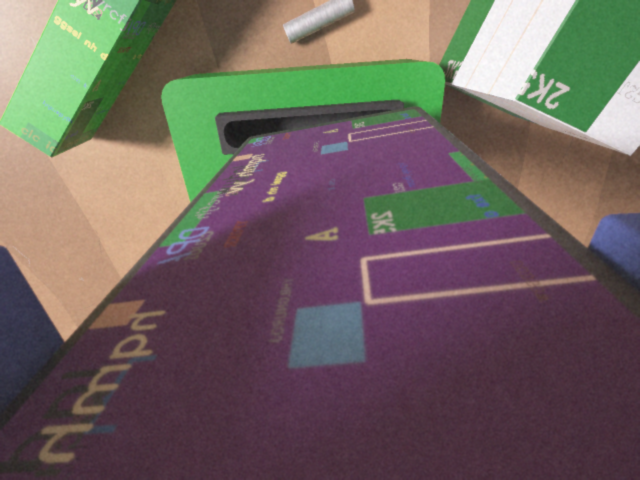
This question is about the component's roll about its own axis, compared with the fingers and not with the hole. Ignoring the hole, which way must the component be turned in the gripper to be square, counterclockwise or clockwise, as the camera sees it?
It must be turned clockwise in the gripper.

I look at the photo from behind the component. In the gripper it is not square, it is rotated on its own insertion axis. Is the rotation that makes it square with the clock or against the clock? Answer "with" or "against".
with

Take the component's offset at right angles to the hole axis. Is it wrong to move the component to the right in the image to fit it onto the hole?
Yes

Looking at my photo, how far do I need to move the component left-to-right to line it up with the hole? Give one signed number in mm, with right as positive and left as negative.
-8.0 mm

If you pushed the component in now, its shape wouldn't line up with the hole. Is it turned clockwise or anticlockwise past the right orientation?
It's turned anticlockwise past it.

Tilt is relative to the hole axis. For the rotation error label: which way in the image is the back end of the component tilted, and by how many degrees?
Left, 6.0°
